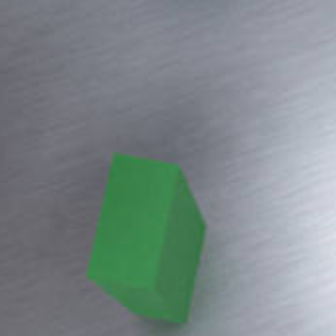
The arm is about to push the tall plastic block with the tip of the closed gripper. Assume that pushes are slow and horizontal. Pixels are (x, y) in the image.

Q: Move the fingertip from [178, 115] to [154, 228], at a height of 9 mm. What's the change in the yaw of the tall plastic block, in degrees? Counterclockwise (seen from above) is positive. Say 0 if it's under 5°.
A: 29
